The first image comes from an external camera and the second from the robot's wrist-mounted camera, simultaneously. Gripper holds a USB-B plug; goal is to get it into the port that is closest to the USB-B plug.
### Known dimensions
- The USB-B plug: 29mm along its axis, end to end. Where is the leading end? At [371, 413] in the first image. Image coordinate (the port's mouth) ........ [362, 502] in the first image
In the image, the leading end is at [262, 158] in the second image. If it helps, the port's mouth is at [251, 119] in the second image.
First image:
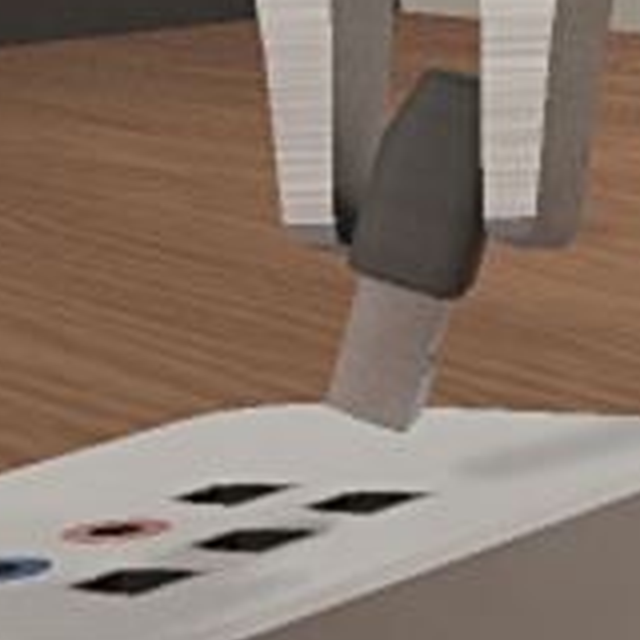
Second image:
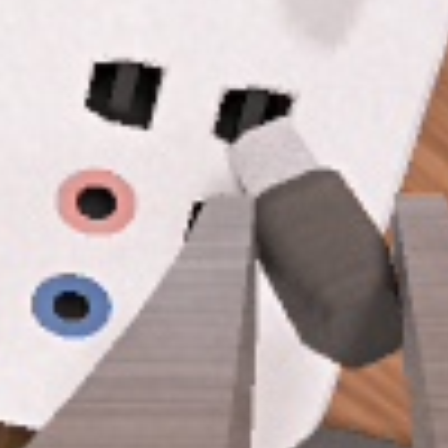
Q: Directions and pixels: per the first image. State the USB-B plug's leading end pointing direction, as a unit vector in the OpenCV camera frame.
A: [-0.27, 0.95, 0.15]

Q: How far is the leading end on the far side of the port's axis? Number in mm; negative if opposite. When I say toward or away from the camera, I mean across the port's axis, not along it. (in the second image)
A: -0.5

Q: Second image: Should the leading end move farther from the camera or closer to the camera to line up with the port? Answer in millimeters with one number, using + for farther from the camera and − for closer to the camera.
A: 0.5

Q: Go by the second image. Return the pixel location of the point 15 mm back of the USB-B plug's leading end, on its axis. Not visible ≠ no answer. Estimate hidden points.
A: [311, 239]

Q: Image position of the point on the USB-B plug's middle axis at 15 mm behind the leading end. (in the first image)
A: [419, 243]

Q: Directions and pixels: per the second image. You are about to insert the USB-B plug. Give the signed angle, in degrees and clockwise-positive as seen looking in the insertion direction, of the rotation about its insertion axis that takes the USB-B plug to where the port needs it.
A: +27°

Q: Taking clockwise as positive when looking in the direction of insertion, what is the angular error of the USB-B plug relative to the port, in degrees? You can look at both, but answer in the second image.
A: -27°

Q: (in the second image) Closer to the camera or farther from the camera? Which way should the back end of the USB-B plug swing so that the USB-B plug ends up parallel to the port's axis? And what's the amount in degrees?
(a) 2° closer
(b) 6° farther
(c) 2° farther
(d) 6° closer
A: b

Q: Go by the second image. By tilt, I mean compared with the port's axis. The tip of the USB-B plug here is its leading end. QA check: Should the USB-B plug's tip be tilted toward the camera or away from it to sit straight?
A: The tip should be tilted 6° toward the camera.

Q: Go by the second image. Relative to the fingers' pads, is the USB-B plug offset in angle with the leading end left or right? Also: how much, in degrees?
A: 20° left

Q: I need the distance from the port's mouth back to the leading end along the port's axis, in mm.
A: 7.5

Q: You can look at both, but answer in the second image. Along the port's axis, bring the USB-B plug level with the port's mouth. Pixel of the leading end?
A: [263, 115]

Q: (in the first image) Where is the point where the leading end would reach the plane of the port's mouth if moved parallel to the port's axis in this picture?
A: [379, 500]

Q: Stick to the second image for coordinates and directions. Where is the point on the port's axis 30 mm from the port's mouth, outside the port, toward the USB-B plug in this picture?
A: [244, 315]

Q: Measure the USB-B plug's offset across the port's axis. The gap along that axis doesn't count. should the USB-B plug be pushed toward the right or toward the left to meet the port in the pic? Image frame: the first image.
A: toward the left

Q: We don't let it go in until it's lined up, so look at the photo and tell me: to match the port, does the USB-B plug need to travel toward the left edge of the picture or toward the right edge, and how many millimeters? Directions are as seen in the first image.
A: Toward the left edge, 1.4 mm

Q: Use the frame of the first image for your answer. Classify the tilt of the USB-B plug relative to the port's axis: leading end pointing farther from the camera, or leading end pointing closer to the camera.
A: farther
